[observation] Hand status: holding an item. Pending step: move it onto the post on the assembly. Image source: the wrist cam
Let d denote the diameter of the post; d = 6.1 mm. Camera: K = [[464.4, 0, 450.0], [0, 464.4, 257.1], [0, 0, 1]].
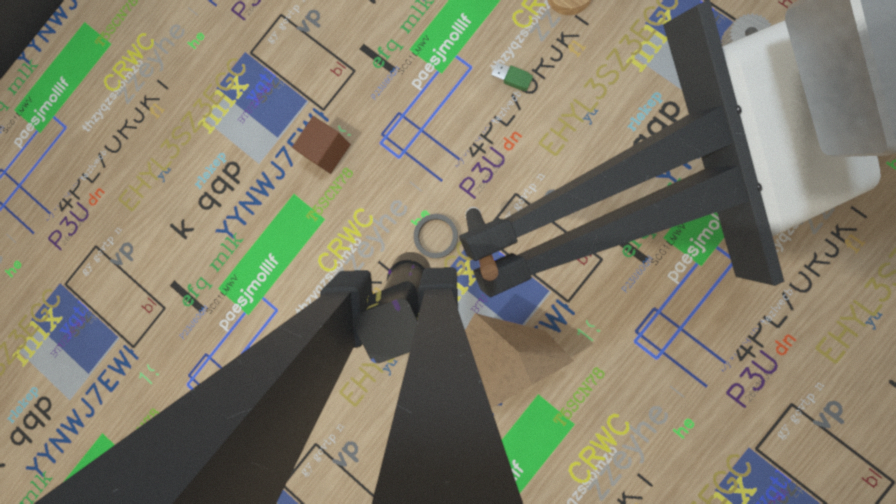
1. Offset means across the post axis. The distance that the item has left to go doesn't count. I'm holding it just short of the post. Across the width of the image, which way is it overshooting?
To the left.

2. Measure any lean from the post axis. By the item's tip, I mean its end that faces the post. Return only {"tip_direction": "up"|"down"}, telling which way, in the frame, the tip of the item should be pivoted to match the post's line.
{"tip_direction": "down"}
